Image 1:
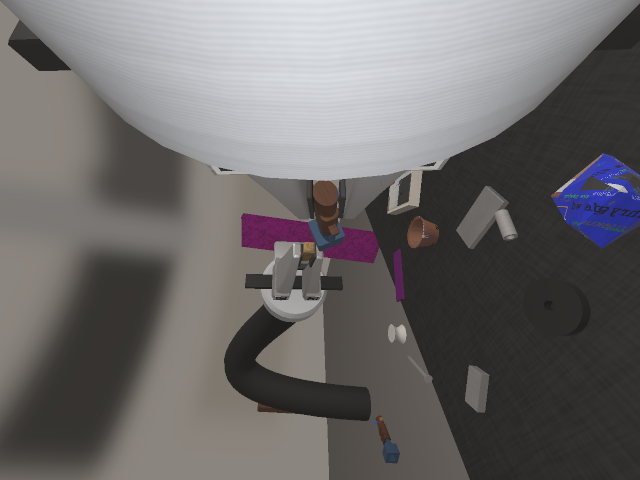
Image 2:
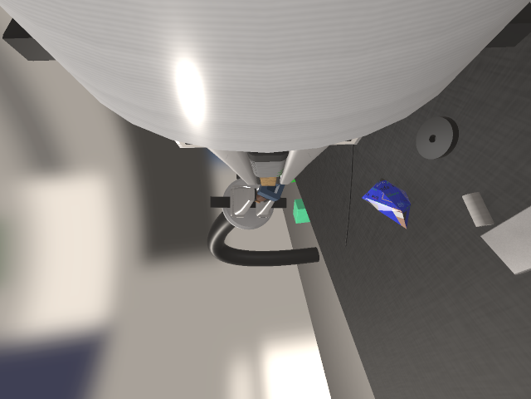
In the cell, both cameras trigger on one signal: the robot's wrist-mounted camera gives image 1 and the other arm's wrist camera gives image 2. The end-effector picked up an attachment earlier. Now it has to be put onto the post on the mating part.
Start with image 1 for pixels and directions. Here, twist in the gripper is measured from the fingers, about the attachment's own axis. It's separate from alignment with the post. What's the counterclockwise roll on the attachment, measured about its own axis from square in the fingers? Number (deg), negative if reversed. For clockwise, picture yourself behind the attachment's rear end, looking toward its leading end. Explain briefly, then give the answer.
Across its leading end, its midline runs from (314, 240) to (338, 230)
Square in the fingers, that would run from (313, 235) to (339, 235)
So it's rolled about 23° counterclockwise
So: 23
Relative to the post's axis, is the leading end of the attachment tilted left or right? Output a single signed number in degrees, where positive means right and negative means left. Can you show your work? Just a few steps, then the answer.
Leading end at (326, 235)
50 mm back along its center line: (325, 205)
If it were straight, that would be at (349, 206)
The difference has a component of 22.9 px left
At about 1.81 px/mm, that's 22.9 / 1.81 = 12.7 mm
Its rear end leans asin(12.7 / 50) = 15° that way, so its leading end points right
So: 15
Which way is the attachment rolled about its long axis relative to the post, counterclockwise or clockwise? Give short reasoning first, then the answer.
Across its leading end, its midline runs from (314, 240) to (338, 230)
Matched to the post, that would run from (313, 235) to (339, 235)
So it's rolled about 23° counterclockwise
So: Counterclockwise
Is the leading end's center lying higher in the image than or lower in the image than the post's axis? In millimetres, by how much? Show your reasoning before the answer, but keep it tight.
Leading end at (326, 235), post at (309, 246)
Gap along the axis ≈ 42.2 mm
Pushed straight on, it lands at (314, 250)
Its miss has a component of 3.1 px toward the bottom of the picture
Scale that way ≈ 1.09 px/mm
Offset = 3.1 / 1.09 = 2.8 mm
So: Lower, 2.8 mm
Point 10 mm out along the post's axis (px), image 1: (312, 243)
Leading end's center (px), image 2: (273, 186)
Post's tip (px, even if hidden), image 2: (268, 179)
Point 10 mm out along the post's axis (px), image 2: (268, 182)
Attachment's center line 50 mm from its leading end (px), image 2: (261, 194)
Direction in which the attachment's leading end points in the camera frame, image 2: [0.24, -0.12, -0.96]
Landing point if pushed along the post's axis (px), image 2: (274, 175)
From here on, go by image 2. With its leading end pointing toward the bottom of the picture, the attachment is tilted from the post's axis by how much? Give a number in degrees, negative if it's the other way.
0
